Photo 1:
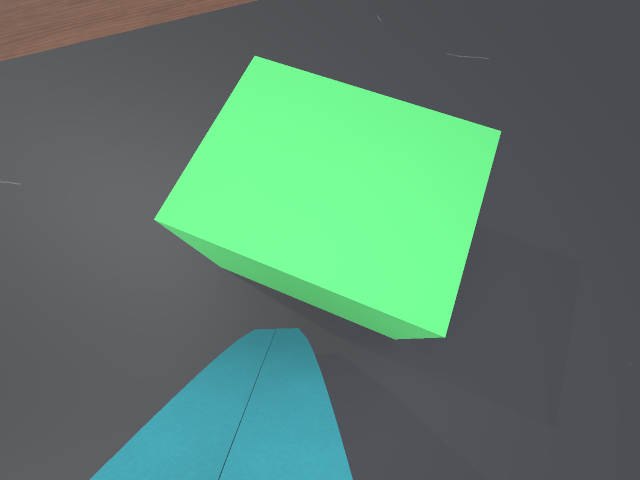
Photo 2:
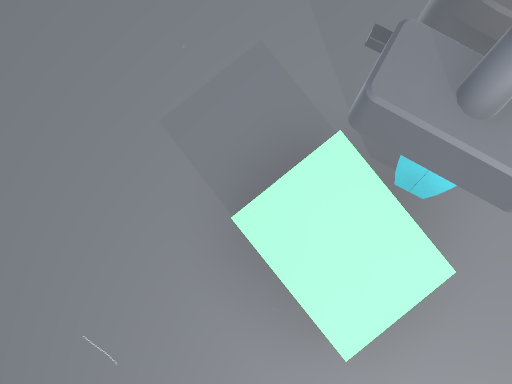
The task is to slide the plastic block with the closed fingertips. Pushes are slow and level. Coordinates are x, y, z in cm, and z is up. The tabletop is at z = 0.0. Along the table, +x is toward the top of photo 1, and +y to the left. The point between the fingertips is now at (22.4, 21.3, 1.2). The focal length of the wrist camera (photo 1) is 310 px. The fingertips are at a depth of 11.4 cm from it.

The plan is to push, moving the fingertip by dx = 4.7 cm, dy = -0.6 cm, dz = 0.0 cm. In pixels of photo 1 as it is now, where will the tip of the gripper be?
(297, 228)

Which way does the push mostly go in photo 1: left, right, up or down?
up

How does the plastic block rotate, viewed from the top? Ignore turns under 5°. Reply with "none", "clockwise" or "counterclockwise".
clockwise
